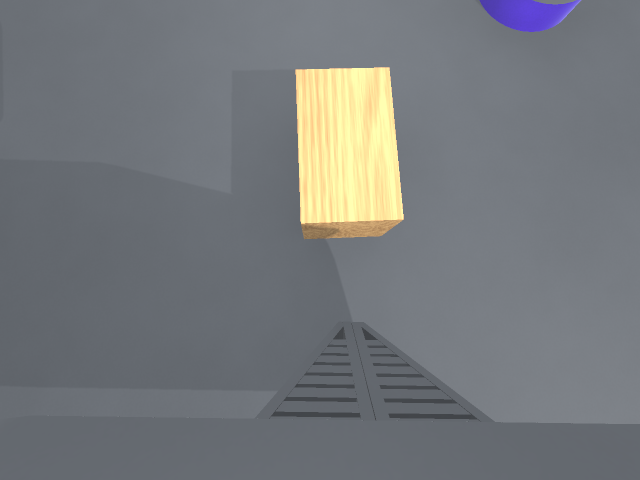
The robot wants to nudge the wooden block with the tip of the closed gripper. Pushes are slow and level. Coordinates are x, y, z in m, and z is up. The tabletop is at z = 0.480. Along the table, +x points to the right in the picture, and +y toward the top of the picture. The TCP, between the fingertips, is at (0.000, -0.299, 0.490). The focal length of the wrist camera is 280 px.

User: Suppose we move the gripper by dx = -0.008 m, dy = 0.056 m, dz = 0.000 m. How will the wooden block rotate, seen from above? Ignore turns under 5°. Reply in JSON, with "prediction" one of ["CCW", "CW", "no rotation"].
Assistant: {"prediction": "CW"}

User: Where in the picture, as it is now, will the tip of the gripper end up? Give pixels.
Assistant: (330, 200)

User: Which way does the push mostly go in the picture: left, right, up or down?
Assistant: up

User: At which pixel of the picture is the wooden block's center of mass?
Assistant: (342, 161)
